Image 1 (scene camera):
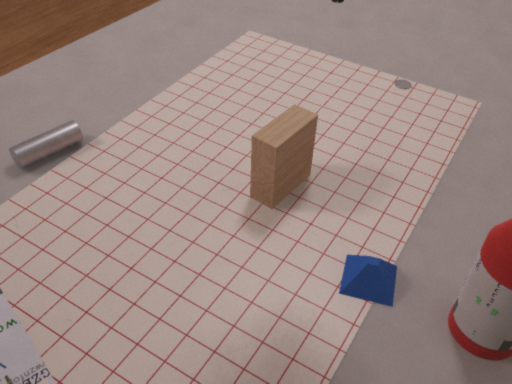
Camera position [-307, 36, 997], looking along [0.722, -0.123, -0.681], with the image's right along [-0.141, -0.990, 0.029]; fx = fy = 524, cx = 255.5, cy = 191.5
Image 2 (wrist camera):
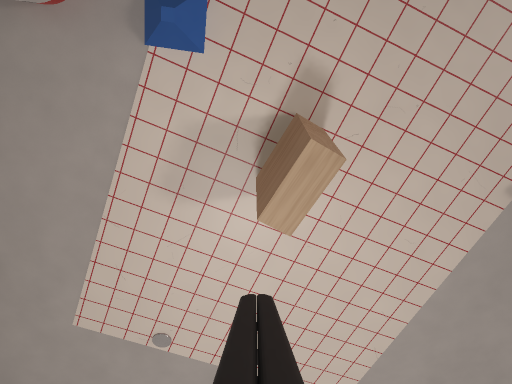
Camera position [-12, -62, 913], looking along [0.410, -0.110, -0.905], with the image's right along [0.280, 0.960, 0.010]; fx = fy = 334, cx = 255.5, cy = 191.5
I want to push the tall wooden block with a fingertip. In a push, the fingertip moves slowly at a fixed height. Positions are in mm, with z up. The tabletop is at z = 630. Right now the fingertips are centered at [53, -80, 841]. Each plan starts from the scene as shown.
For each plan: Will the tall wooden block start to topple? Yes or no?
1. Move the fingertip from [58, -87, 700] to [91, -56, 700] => Yes
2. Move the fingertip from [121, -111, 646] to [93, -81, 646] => No
